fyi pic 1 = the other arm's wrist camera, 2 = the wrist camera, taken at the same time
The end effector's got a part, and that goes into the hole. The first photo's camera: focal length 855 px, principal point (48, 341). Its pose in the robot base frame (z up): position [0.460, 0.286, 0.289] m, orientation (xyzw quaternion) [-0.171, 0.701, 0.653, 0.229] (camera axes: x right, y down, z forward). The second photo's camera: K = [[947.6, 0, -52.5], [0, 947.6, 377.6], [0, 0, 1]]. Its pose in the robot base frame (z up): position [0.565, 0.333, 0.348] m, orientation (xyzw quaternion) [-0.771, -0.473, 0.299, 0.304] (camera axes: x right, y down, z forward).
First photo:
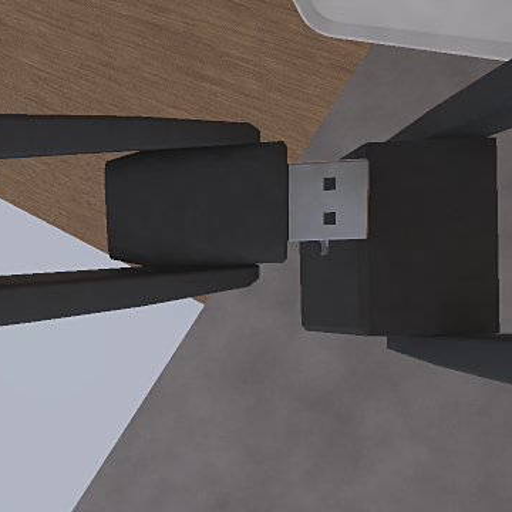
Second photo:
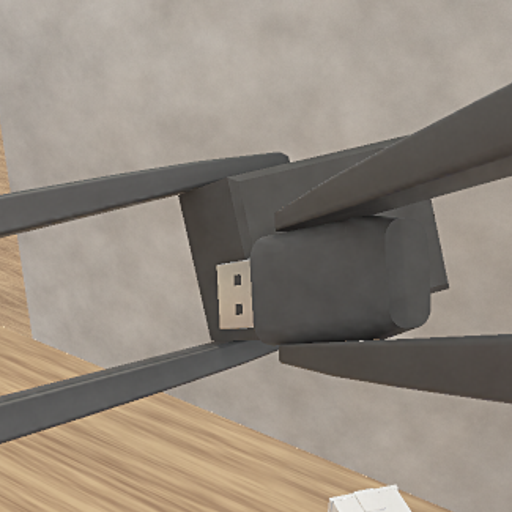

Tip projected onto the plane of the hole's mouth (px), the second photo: (225, 297)

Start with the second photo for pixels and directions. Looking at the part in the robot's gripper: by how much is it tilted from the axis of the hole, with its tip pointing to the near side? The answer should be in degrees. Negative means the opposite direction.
11.0
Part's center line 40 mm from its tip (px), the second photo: (406, 273)
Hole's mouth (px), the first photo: (323, 219)
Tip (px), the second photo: (227, 297)
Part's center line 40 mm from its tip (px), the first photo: (111, 210)

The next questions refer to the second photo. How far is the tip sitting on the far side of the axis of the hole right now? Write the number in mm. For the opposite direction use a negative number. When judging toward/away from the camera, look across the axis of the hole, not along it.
-27.2

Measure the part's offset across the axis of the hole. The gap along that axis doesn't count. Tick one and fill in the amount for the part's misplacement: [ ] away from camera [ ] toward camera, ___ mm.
Toward camera, 27.2 mm
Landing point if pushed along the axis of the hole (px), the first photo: (371, 198)
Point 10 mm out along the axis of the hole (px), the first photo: (269, 221)
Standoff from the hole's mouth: 0.6 mm
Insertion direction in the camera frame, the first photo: [1.00, -0.03, -0.06]
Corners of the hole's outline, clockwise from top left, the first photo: (319, 188), (326, 184), (328, 252), (321, 253)

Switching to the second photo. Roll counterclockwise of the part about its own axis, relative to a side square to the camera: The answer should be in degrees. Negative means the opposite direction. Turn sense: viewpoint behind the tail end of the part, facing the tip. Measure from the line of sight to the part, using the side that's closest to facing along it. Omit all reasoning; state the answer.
-4.5

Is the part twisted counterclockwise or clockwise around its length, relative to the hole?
Clockwise
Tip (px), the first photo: (367, 198)
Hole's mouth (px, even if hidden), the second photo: (352, 262)
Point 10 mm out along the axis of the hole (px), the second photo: (386, 256)

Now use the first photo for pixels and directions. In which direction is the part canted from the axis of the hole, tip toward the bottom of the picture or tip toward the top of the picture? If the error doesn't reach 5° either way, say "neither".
neither
